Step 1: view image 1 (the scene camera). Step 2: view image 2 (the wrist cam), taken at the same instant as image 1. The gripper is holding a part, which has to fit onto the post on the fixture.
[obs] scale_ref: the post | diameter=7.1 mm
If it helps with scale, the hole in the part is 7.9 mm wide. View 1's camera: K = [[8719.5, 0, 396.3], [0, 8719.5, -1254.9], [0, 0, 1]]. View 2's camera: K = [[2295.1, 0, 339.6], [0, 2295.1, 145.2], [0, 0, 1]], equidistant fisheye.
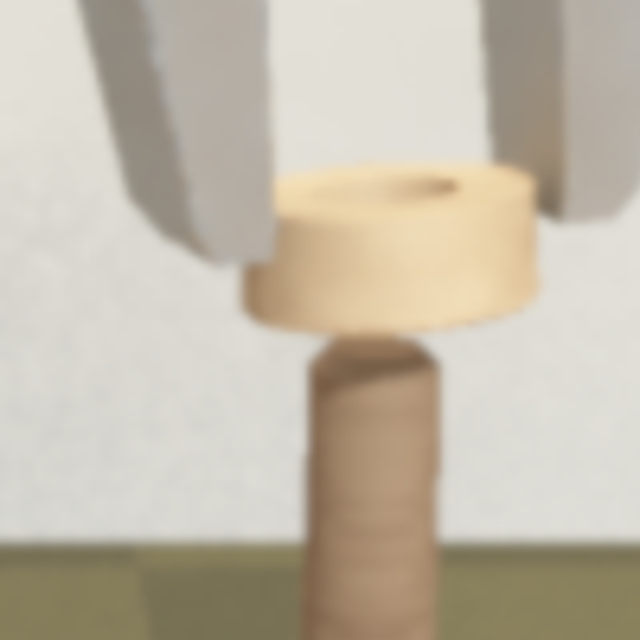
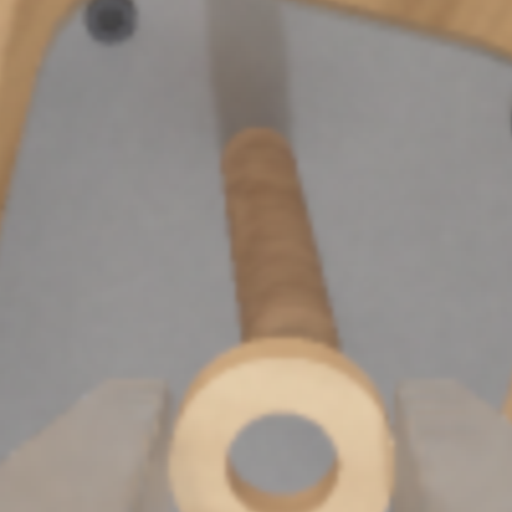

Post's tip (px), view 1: (376, 345)
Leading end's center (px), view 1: (391, 305)
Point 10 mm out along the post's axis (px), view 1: (381, 158)
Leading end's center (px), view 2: (282, 442)
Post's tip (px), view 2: (293, 357)
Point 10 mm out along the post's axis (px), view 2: (302, 407)
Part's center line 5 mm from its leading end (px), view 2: (282, 462)
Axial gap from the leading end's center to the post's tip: 4 mm
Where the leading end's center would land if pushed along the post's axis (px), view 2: (279, 423)
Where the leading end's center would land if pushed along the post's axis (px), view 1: (389, 373)
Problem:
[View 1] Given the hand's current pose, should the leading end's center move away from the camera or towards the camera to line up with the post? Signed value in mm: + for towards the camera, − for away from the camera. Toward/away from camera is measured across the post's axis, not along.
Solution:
-5
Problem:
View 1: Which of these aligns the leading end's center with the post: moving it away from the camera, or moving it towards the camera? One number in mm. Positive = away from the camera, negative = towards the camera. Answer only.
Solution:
5
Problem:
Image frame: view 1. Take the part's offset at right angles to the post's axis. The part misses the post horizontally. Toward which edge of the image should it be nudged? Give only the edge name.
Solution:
left
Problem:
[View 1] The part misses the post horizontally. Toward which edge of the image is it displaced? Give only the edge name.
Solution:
right
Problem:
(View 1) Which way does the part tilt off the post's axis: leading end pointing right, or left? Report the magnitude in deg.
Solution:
Right, 5°
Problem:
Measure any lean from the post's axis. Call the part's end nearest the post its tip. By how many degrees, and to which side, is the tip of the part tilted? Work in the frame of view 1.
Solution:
5° to the right
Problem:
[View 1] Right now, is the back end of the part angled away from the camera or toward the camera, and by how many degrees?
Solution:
Away from the camera, 4 degrees
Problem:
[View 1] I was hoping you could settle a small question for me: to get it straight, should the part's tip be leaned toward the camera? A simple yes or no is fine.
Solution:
No
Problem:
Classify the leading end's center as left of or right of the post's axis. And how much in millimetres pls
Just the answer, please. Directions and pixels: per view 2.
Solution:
Left, 2 mm
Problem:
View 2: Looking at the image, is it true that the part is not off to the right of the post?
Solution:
Yes
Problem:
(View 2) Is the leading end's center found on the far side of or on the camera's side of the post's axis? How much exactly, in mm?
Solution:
Far side, 5 mm
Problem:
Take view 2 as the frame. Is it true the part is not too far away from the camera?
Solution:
No
